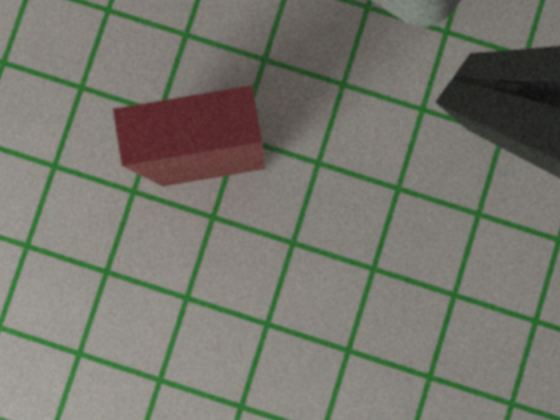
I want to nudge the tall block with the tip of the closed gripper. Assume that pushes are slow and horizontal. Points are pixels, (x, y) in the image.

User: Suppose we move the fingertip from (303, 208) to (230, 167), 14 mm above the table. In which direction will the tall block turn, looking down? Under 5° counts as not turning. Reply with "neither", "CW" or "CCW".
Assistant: CCW
